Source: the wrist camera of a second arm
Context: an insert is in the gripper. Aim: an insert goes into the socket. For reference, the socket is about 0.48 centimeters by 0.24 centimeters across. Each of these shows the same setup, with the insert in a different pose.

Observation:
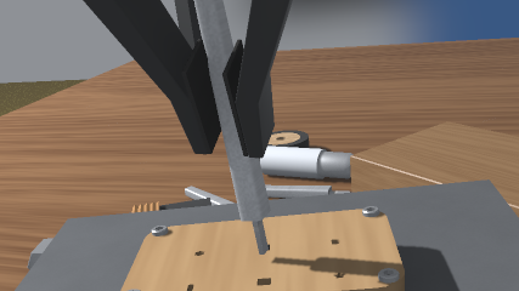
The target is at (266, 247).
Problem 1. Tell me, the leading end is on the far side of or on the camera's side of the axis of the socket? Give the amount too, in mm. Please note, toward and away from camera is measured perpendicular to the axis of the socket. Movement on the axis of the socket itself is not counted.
Camera's side, 9 mm
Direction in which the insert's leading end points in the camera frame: [0.20, 0.86, 0.48]

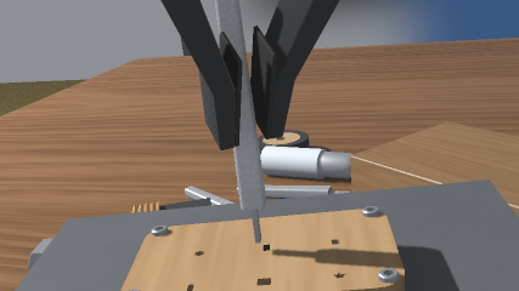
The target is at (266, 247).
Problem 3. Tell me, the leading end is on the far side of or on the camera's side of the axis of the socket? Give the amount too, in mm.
Camera's side, 2 mm
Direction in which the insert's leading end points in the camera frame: [0.12, 0.87, 0.49]

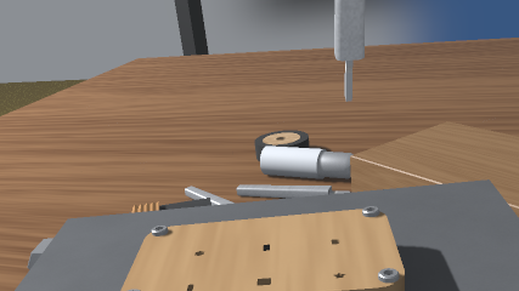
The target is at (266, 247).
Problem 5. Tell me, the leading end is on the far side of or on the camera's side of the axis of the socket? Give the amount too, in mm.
Camera's side, 1 mm
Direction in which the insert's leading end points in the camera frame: [0.08, 0.77, 0.64]
